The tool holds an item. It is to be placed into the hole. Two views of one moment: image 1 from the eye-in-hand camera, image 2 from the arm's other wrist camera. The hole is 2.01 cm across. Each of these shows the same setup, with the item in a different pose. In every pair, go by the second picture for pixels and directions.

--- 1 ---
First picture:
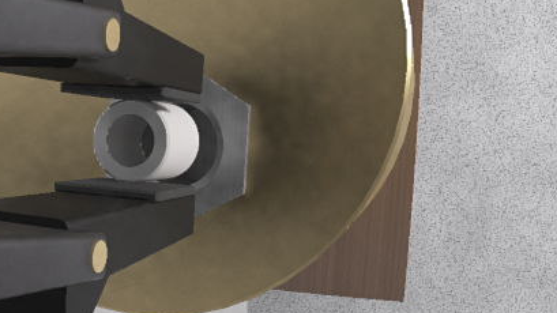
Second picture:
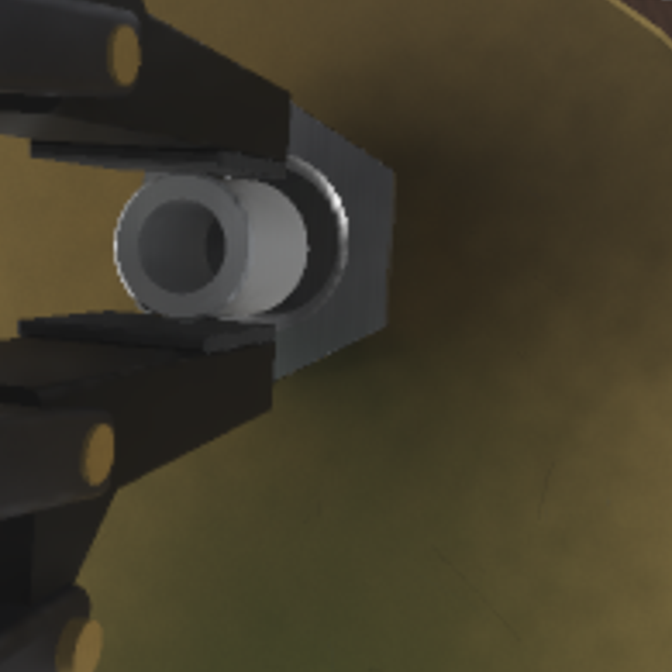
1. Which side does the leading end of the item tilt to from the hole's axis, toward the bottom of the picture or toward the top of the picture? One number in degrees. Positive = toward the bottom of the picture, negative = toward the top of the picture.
0
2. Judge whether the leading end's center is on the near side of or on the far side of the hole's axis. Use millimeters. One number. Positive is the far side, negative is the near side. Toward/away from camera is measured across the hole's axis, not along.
-0.2
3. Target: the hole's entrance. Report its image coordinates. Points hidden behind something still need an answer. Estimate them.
(261, 240)

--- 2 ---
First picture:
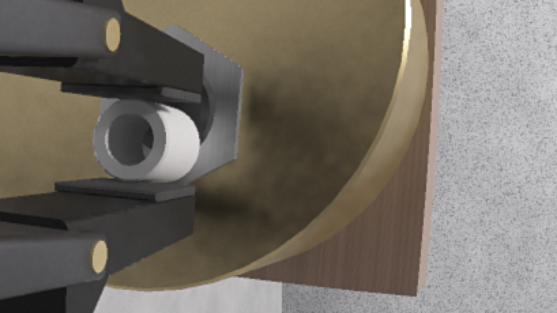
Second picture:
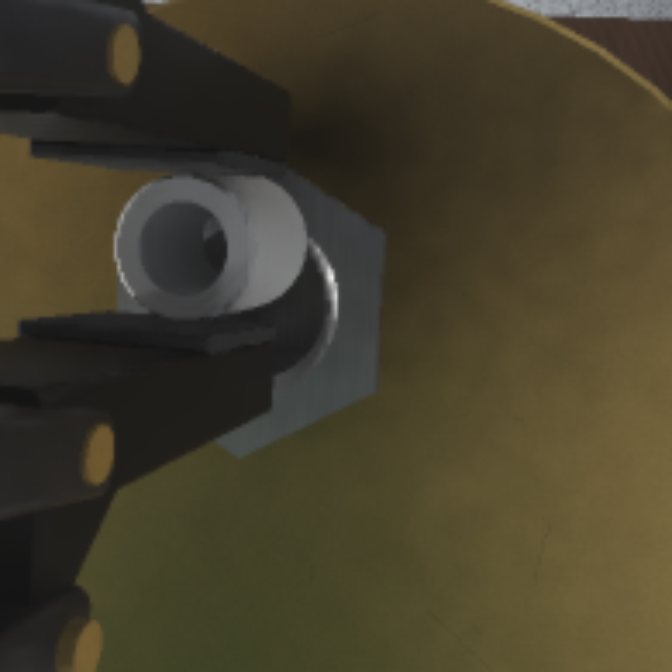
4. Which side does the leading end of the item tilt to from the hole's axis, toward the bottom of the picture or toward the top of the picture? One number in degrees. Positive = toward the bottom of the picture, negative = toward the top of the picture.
1
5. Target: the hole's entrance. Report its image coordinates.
(246, 303)

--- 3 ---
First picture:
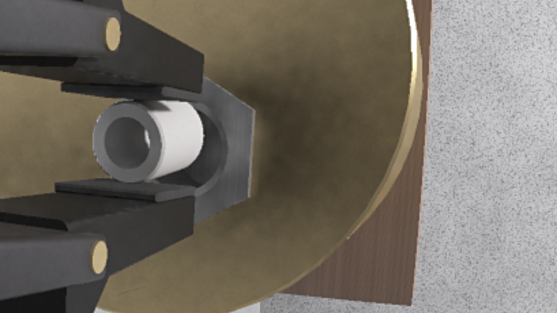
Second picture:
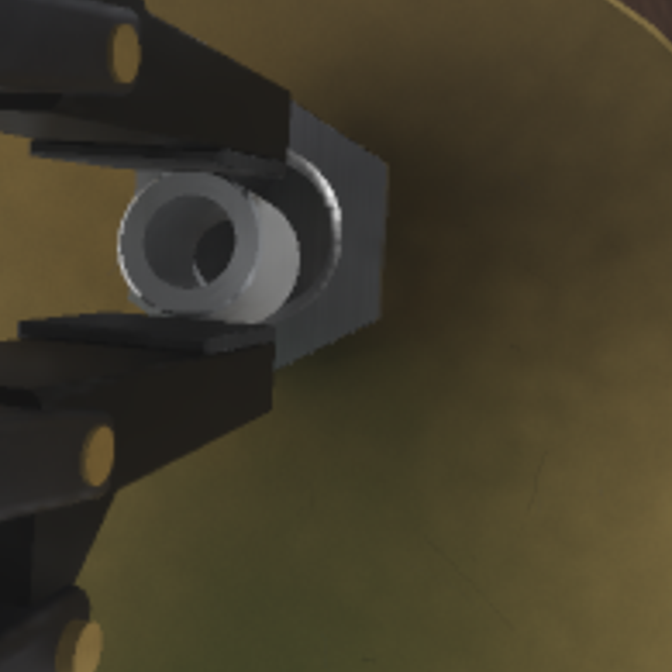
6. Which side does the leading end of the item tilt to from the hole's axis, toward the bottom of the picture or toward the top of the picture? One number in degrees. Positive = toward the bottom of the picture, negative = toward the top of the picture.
7
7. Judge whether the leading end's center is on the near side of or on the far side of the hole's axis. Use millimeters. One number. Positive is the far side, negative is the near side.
0.2
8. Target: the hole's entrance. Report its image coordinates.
(254, 233)
